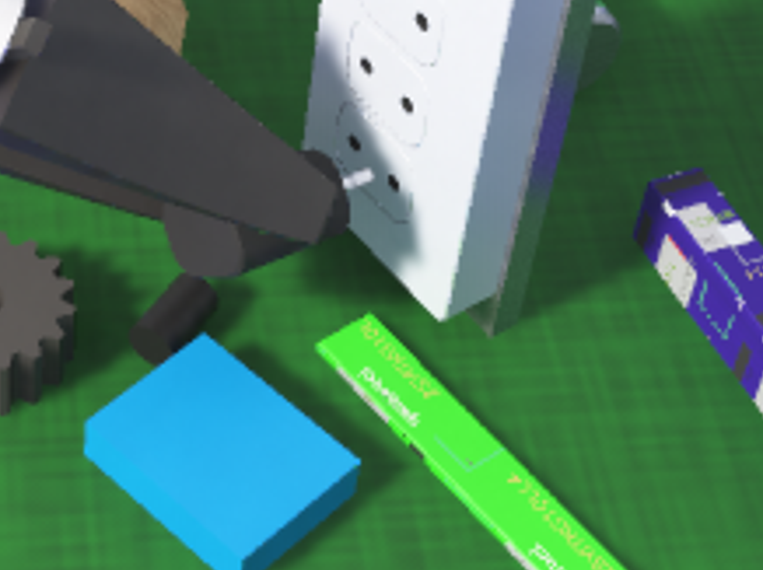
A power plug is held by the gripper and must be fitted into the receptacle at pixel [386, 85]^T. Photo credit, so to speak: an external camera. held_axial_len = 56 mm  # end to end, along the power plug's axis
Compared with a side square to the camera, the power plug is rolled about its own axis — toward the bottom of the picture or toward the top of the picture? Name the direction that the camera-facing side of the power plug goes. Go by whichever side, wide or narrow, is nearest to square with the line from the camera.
down
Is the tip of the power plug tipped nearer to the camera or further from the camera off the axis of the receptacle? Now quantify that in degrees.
further, 5°
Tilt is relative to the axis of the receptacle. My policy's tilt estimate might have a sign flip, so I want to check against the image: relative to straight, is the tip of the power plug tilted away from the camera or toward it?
The tip is tilted away from the camera.
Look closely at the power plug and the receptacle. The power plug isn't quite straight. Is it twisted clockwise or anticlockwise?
anticlockwise
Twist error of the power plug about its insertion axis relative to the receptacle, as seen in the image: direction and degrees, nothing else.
counterclockwise 44°
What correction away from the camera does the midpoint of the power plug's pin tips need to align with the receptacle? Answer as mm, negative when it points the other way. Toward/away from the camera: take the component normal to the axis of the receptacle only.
-28.8
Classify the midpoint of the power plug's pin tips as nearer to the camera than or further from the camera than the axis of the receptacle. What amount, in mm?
further, 28.8 mm
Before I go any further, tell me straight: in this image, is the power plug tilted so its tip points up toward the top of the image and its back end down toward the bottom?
No
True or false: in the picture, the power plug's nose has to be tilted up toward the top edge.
True
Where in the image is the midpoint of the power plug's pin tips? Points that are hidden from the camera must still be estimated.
(351, 176)
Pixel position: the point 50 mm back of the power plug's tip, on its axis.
(215, 229)
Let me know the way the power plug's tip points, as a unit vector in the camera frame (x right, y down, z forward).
[0.83, -0.28, 0.48]
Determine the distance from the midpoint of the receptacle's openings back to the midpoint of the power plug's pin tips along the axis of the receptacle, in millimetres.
7.6 mm
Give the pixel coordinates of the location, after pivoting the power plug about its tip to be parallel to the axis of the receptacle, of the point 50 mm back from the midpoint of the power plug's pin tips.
(213, 242)
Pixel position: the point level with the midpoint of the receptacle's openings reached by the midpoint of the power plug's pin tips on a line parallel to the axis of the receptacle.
(371, 166)
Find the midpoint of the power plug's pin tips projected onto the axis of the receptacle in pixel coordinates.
(365, 95)
